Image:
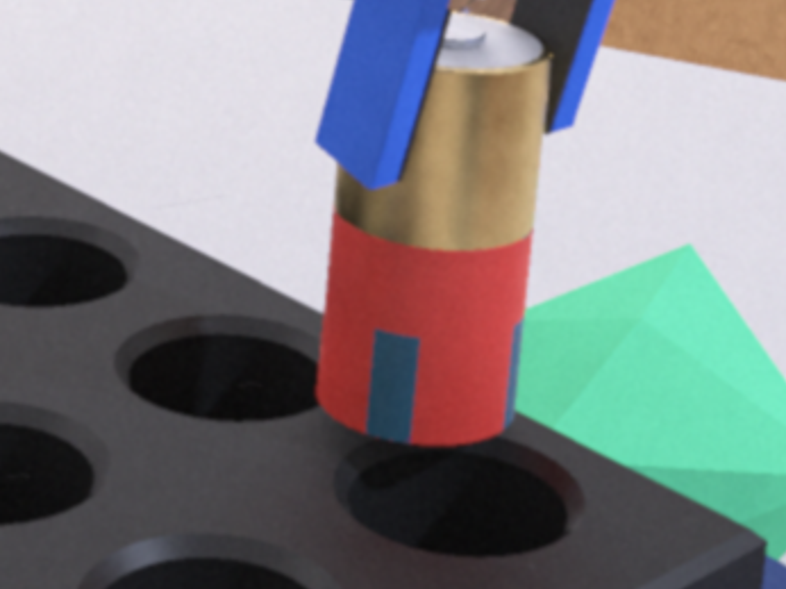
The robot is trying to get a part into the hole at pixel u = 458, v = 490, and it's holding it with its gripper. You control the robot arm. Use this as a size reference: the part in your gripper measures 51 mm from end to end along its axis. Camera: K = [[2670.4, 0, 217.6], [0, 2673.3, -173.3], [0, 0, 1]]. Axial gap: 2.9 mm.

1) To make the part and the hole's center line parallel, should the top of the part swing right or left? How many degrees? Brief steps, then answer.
Tip at (415, 403)
50 mm back along its center line: (449, 38)
If it were straight, that would be at (442, 45)
The difference has a component of 6.5 px right
At about 7.92 px/mm, that's 6.5 / 7.92 = 0.8 mm
Its top leans asin(0.8 / 50) = 1° that way, so its tip points left
Answer: left, 1°

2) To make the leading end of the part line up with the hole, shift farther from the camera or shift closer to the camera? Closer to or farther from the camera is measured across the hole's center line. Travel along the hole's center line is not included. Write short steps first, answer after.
Tip at (415, 403), hole at (458, 490)
Gap along the axis ≈ 2.9 mm
Pushed straight in, it lands at (413, 423)
Its miss has a component of 62.4 px farther from the camera
Scale that way ≈ 3.81 px/mm
Offset = 62.4 / 3.81 = 16.4 mm
Answer: closer

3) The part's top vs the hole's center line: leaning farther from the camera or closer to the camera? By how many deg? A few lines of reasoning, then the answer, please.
If it were straight, the part would be seen about 63° from end-on
It's seen about 66° from end-on
Its top leans 66 - 63 = 3° farther from the camera, so its tip points closer to the camera
Answer: farther, 3°

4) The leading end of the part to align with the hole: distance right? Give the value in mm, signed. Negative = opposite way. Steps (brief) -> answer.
Tip at (415, 403), hole at (458, 490)
Gap along the axis ≈ 2.9 mm
Pushed straight in, it lands at (413, 423)
Its miss has a component of 50.1 px left
Scale that way ≈ 7.82 px/mm
Offset = 50.1 / 7.82 = 6.4 mm
Answer: 6.4

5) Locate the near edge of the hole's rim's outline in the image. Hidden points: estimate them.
(455, 547)

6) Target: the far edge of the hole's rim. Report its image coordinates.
(461, 437)

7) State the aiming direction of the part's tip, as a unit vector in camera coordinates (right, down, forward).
[-0.07, 0.97, 0.22]

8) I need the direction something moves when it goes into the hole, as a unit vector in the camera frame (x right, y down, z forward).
[-0.05, 0.96, 0.27]

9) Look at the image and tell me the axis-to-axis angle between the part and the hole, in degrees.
3°
